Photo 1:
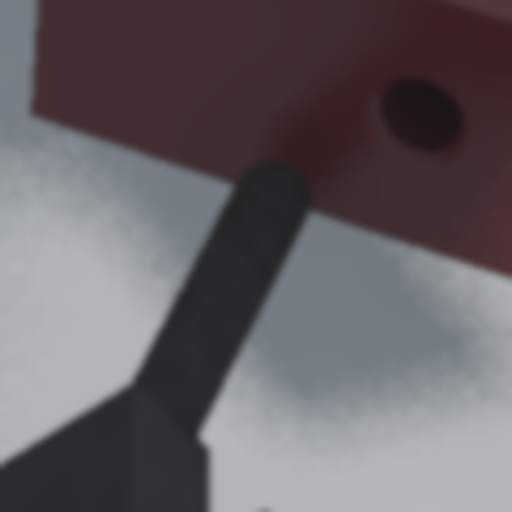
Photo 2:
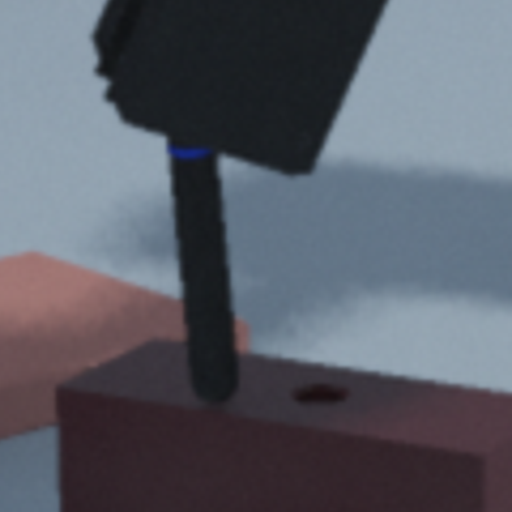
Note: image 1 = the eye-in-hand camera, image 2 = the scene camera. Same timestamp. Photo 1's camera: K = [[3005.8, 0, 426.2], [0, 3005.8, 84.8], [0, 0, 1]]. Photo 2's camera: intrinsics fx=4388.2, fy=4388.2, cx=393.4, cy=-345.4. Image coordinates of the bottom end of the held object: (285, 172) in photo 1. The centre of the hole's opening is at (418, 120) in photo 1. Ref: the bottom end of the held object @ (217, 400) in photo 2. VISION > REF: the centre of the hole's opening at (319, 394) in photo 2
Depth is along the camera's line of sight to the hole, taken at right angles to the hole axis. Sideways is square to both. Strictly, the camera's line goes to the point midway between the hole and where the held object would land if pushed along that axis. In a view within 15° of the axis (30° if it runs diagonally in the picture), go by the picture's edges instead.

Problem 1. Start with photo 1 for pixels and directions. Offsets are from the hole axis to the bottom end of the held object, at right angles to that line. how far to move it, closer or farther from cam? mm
closer, 8.1 mm
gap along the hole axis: 0.2 mm
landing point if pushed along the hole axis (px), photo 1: (287, 170)
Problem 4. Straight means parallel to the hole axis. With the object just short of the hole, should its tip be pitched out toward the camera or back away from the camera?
Back away from the camera
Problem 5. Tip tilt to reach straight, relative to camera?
10° away from the camera.
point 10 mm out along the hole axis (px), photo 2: (317, 283)
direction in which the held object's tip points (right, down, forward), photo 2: [0.07, 0.94, 0.33]
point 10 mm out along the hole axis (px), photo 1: (347, 227)
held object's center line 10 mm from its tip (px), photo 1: (216, 307)
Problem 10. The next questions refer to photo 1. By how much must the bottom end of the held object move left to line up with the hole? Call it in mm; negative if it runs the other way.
-4.2
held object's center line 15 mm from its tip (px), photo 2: (202, 246)
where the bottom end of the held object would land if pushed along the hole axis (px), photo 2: (217, 402)
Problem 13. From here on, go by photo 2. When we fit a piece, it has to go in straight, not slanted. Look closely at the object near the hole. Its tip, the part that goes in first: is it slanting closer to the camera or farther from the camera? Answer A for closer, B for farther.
B
